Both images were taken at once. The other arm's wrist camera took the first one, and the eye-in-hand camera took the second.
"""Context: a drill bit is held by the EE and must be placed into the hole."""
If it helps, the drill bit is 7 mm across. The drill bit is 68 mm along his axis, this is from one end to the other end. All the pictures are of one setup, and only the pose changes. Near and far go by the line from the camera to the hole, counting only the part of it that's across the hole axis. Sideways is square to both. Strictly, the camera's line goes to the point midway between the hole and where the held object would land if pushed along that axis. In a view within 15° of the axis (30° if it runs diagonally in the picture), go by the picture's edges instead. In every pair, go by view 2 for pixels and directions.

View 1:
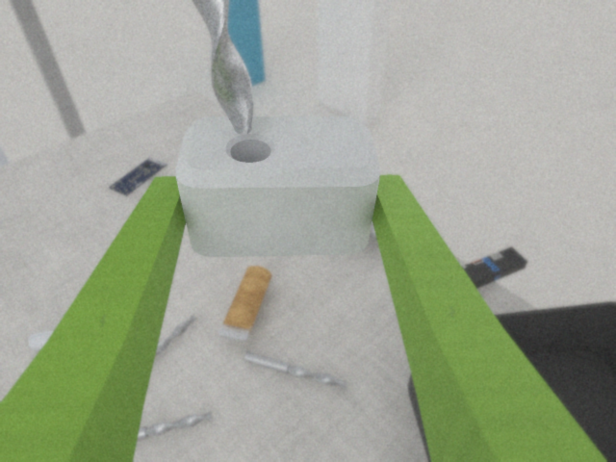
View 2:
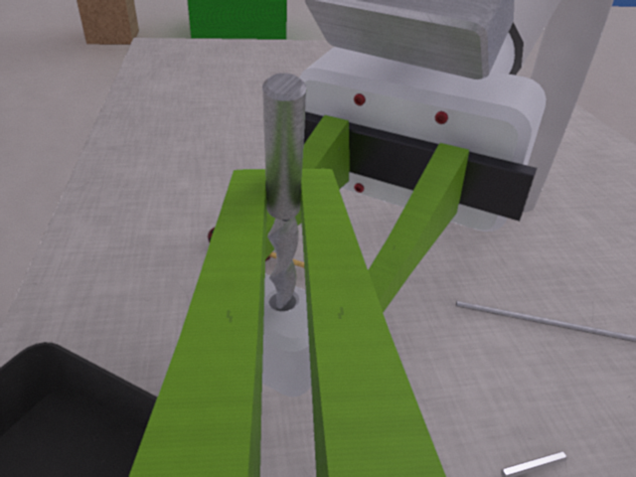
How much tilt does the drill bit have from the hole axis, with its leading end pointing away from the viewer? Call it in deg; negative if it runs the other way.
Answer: 17
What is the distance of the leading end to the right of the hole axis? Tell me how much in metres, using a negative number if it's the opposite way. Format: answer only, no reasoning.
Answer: 0.0000
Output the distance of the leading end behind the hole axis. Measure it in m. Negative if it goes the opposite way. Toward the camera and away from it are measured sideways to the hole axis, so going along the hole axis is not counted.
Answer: -0.0024
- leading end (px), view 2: [282, 297]

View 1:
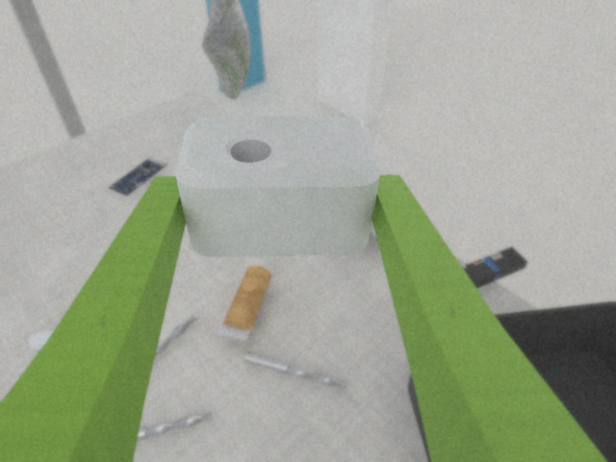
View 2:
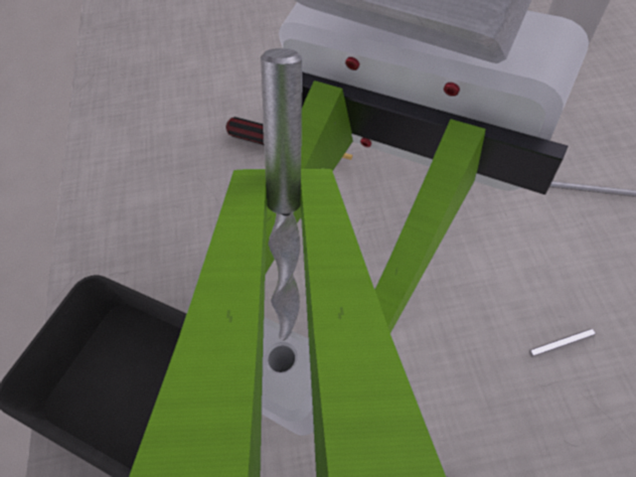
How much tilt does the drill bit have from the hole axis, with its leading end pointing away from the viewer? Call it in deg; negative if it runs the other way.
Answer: -15
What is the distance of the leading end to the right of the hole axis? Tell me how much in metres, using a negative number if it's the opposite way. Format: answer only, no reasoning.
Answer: 0.0043
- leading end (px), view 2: [285, 330]
